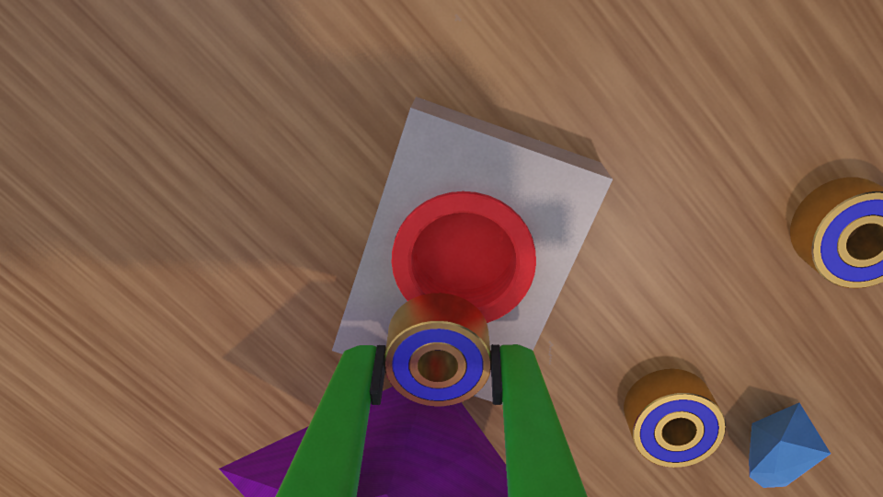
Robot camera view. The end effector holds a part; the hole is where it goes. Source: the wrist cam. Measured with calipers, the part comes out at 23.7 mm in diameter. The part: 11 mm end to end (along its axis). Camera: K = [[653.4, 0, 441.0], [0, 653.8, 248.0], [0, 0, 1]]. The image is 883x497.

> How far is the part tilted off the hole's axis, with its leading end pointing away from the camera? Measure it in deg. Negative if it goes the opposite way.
-6
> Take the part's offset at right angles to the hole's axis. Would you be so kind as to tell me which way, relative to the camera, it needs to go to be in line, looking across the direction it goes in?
Toward the camera
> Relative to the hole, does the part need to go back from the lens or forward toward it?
Forward toward the lens, 17.7 mm.
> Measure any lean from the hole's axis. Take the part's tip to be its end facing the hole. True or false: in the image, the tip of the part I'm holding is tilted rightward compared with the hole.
False
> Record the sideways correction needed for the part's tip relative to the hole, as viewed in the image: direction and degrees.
Right, 3°
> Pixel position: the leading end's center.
(438, 335)
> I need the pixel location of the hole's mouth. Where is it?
(463, 263)
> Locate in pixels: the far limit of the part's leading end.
(435, 374)
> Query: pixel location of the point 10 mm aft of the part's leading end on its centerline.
(437, 362)
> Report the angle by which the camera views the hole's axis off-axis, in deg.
24
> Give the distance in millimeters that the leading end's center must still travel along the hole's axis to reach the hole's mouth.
2.7 mm
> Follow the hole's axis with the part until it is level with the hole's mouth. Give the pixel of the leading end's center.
(439, 329)
